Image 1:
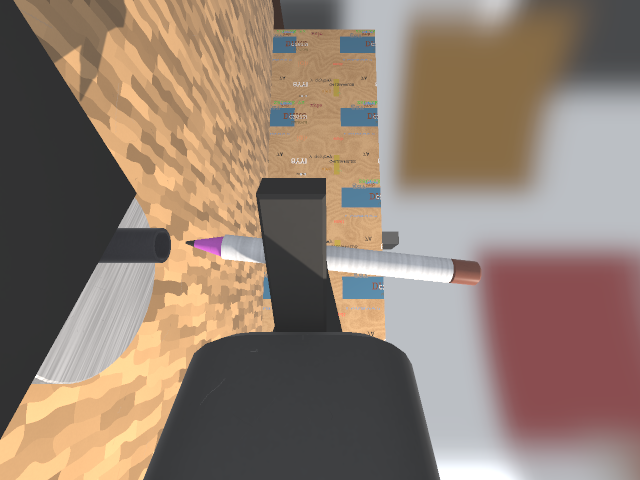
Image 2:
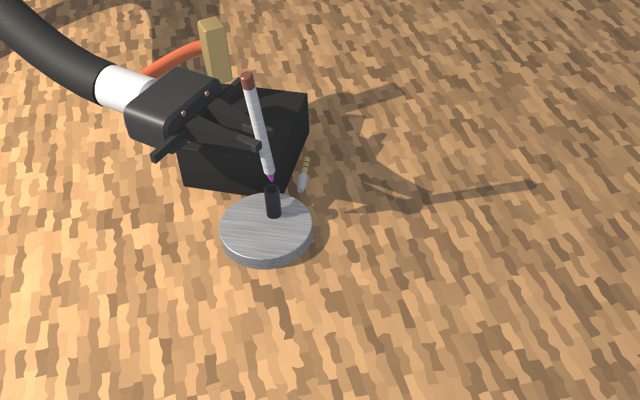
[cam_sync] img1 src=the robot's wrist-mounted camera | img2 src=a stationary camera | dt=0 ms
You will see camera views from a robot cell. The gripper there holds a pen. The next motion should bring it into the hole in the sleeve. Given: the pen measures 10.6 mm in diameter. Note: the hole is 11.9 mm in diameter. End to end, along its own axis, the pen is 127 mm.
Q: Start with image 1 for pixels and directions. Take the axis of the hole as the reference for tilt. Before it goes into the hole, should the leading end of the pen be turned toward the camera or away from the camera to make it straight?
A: away
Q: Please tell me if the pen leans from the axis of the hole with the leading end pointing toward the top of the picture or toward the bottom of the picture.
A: up
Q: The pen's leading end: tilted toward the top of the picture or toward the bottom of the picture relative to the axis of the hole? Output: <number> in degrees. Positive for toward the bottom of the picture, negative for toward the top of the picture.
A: -6
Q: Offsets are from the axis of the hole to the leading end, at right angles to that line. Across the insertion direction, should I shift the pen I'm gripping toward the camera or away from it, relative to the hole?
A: I should shift it toward the camera.
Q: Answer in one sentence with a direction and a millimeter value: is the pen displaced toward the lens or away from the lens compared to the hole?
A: It is displaced 1.9 mm away from the lens.
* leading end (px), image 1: [185, 242]
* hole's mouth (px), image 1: [162, 245]
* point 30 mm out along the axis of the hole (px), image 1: [233, 245]
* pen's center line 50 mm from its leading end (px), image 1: [302, 255]
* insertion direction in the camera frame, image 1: [-1.00, 0.00, 0.00]
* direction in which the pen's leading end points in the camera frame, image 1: [-0.99, -0.11, -0.03]
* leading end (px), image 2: [272, 183]
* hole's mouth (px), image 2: [271, 189]
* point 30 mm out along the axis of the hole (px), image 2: [268, 165]
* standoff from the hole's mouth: 8.9 mm
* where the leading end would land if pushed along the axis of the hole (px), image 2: [273, 190]
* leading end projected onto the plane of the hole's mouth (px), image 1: [164, 242]
